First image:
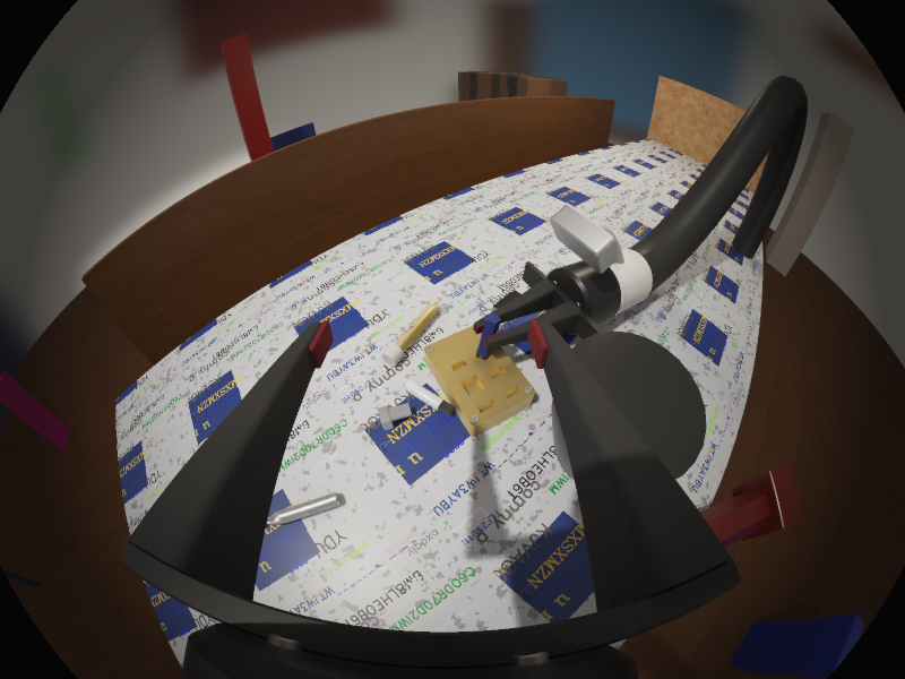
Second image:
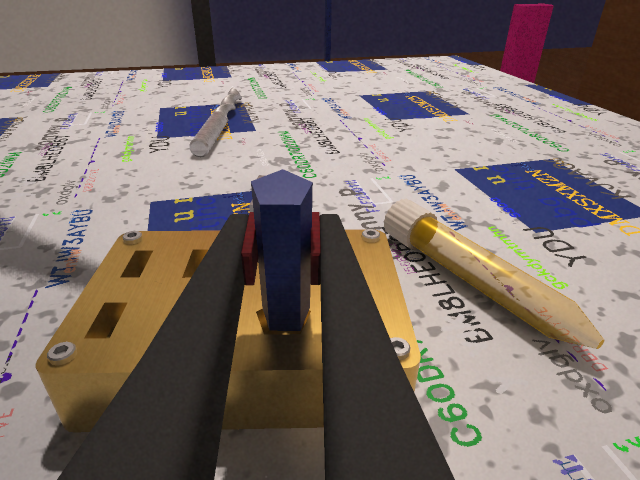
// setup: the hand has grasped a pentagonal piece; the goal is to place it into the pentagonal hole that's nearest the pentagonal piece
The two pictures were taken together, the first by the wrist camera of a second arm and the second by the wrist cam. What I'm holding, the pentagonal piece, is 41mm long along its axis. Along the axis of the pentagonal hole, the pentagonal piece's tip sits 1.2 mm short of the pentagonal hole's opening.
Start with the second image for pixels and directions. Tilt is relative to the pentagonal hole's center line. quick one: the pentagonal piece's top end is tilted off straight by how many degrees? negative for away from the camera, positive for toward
+11°
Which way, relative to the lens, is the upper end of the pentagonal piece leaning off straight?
Toward the lens
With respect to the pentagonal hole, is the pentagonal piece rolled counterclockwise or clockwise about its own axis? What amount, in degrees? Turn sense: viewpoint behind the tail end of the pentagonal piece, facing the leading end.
Clockwise, 1°
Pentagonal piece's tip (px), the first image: [483, 352]
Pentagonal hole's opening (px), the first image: [483, 353]
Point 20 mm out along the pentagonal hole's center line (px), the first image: [484, 339]
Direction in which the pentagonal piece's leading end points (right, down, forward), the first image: [-0.13, 0.70, 0.70]
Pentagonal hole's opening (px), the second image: [283, 317]
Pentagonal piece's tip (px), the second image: [285, 313]
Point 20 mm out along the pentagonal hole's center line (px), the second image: [280, 254]
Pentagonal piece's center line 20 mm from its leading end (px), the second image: [283, 260]
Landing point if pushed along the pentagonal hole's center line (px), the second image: [286, 317]
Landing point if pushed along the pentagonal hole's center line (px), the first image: [483, 353]
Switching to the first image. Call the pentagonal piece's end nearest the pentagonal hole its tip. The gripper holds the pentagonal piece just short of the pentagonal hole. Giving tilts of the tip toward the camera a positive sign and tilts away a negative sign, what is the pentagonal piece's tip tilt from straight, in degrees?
+7°
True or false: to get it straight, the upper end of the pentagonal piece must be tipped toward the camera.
True
